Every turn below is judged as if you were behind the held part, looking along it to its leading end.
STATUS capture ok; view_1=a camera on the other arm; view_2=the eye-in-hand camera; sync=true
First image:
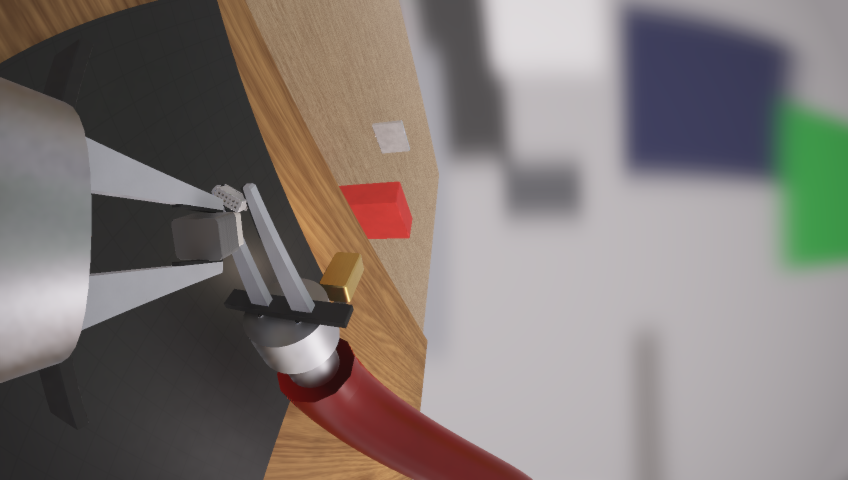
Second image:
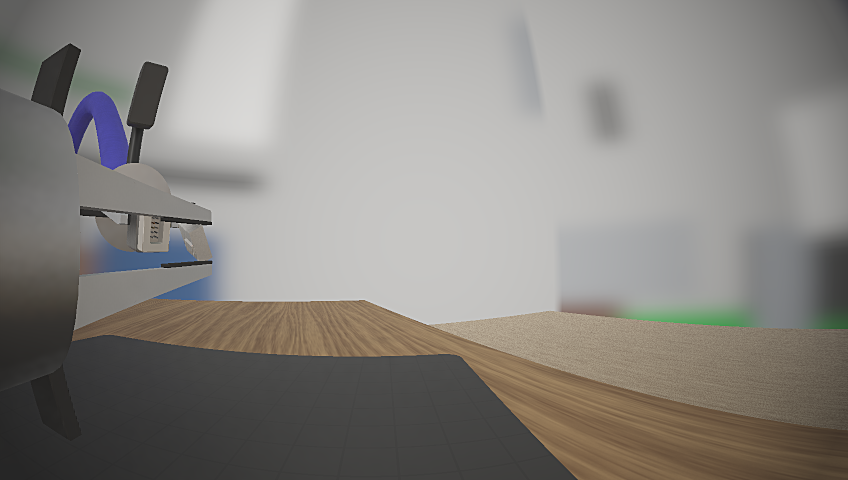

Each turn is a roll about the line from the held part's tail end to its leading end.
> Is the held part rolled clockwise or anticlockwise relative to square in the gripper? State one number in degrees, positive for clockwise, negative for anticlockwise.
-30.6

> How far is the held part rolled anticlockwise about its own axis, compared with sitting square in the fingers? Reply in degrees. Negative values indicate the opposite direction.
+30.6

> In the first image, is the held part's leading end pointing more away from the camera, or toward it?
toward
